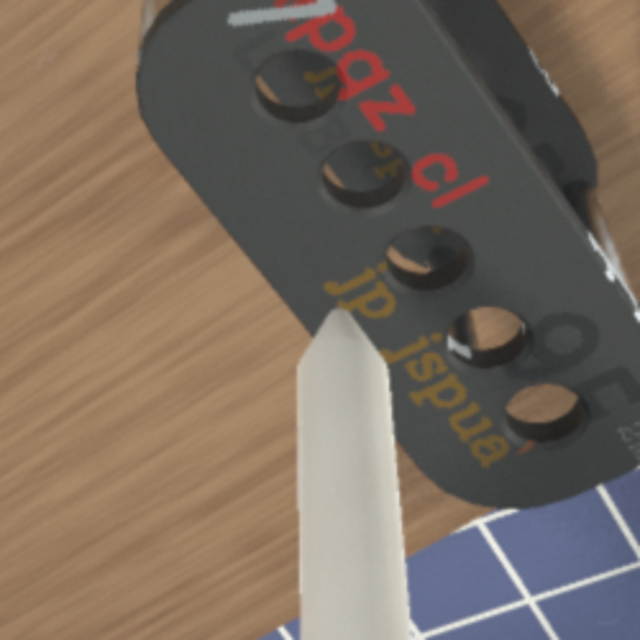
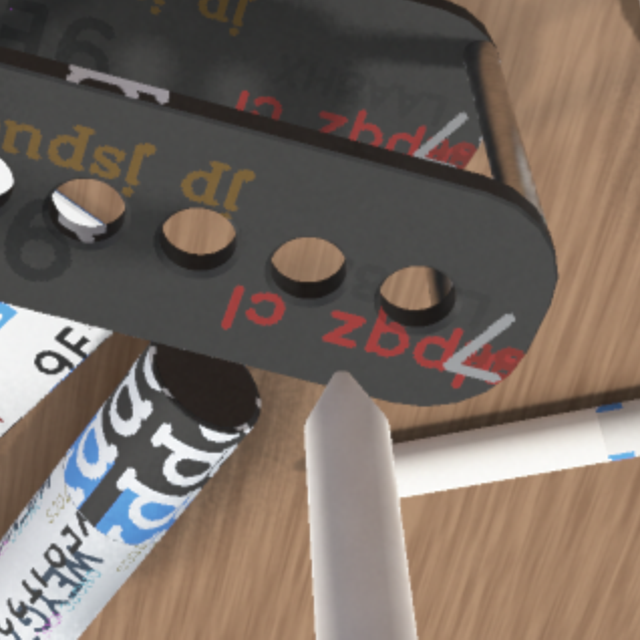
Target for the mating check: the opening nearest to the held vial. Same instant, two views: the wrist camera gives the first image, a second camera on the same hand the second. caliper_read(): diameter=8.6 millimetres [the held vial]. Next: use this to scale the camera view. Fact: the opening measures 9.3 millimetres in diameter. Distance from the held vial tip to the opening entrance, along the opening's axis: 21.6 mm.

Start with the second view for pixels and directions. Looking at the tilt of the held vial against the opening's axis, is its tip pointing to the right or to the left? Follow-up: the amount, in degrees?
Left, 1°
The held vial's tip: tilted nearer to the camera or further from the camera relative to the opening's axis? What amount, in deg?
Further, 2°
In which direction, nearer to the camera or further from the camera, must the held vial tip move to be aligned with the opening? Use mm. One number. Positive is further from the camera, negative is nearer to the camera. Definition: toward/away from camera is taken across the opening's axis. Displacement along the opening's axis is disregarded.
+3.2
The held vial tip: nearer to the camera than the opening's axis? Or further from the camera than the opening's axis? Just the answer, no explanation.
Nearer
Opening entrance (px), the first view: (364, 179)
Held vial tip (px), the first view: (339, 316)
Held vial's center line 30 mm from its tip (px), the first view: (352, 577)
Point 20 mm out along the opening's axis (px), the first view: (382, 300)
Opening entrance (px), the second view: (308, 272)
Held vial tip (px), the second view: (342, 379)
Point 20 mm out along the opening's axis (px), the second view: (313, 391)
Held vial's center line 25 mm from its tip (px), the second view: (359, 570)
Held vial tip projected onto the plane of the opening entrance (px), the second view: (333, 250)
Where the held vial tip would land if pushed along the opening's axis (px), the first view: (325, 183)
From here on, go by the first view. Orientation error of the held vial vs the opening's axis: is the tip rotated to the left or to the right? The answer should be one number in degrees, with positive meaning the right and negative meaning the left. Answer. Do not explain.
+2
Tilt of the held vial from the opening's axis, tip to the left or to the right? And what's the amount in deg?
Right, 2°
